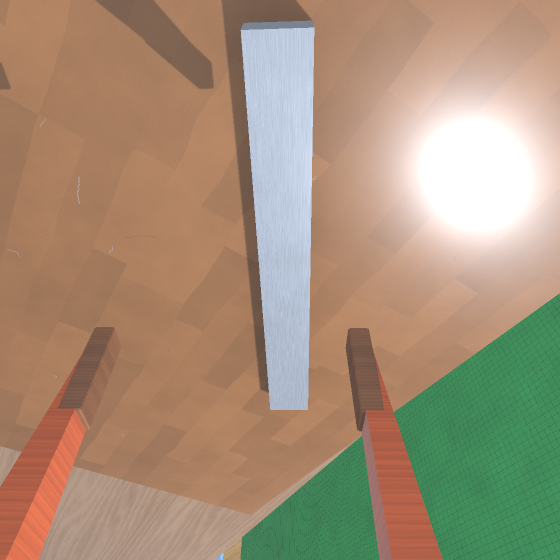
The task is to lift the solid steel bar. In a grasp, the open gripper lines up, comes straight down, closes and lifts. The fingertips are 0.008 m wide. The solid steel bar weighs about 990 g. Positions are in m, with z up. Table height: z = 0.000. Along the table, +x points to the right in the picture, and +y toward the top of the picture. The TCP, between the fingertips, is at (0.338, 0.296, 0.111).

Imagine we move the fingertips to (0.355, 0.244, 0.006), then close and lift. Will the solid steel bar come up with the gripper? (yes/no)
yes
